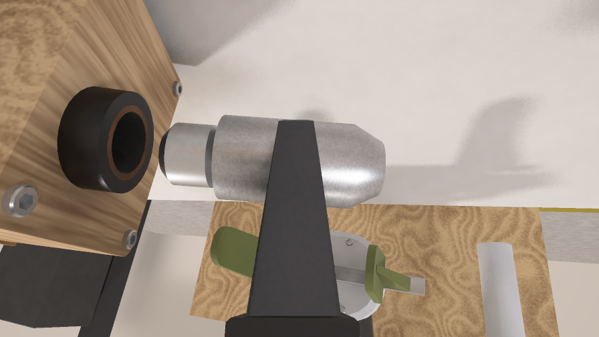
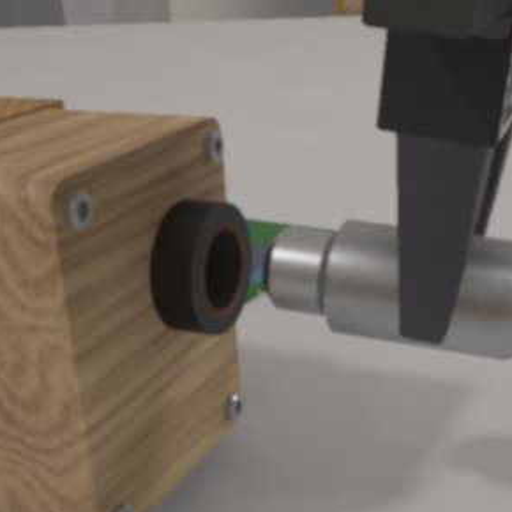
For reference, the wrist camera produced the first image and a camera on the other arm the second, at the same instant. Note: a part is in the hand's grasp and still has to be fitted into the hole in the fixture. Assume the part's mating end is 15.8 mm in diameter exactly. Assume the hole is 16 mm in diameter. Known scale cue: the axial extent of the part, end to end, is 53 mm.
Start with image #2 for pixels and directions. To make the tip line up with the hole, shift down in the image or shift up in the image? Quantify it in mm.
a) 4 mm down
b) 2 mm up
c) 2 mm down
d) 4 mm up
c
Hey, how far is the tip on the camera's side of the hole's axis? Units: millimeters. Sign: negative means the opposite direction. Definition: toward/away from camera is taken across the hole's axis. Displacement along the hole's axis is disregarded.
0
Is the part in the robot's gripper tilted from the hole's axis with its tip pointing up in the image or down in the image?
up
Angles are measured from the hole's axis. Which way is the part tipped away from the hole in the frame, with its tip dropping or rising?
rising
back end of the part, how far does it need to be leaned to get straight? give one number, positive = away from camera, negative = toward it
-3°
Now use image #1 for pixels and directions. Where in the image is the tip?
(168, 153)
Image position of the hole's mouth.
(130, 143)
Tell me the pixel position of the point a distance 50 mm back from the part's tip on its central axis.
(366, 167)
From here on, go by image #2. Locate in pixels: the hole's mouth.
(223, 269)
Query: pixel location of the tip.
(273, 266)
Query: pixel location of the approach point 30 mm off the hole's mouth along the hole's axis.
(369, 285)
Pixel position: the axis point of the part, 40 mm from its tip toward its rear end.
(481, 296)
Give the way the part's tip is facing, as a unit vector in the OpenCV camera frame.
[-0.95, -0.16, 0.28]
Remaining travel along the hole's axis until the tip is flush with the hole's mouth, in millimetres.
10 mm
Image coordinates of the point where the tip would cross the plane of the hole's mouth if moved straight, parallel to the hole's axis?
(224, 261)
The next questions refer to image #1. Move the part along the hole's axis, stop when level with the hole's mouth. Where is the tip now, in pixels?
(127, 147)
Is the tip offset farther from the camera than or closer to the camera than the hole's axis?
closer
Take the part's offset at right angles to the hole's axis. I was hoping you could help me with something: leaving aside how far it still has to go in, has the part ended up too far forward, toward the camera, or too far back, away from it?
forward
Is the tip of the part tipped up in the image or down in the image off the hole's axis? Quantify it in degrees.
down, 4 degrees
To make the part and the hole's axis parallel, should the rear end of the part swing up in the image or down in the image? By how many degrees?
down, 4 degrees
